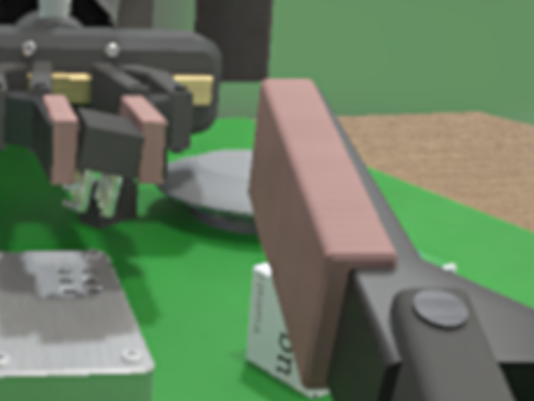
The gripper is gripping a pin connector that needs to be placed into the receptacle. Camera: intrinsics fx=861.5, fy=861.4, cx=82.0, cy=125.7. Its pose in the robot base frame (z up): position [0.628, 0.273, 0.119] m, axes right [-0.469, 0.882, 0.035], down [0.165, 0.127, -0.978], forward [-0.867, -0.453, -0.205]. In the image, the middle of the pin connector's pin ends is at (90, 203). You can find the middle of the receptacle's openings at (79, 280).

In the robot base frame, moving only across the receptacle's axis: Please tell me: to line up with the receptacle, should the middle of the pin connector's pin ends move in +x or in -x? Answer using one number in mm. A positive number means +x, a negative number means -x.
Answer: -5
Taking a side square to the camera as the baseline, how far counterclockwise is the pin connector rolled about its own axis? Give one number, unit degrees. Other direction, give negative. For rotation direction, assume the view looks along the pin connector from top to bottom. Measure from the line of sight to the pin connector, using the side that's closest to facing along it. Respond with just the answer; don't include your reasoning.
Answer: 11.4
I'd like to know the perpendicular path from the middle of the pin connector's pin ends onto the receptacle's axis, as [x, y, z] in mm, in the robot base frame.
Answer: [-5.5, -5.7, 0.0]
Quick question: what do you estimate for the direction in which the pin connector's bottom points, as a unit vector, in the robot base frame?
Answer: [0.10, -0.17, -0.98]
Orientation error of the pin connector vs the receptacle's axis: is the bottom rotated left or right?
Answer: Left
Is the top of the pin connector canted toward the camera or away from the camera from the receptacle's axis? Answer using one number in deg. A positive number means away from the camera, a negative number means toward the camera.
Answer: 0.9
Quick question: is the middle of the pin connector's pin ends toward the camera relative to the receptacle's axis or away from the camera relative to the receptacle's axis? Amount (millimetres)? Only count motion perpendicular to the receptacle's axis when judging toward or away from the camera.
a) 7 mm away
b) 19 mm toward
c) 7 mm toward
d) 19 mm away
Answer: c
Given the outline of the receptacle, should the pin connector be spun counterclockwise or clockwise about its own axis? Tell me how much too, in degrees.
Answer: 0.0 degrees
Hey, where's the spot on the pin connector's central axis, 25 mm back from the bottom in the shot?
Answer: (109, 124)
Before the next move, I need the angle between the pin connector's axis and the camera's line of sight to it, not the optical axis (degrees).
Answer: 74.3 degrees
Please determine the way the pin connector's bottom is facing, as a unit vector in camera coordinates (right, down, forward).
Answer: [-0.23, 0.96, 0.19]
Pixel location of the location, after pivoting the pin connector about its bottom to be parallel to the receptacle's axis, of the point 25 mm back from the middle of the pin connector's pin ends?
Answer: (93, 122)
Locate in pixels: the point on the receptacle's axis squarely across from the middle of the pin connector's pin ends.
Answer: (82, 196)
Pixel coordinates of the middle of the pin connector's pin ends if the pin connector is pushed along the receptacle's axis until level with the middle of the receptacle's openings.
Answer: (87, 289)
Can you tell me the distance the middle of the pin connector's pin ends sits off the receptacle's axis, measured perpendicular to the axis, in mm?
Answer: 8 mm
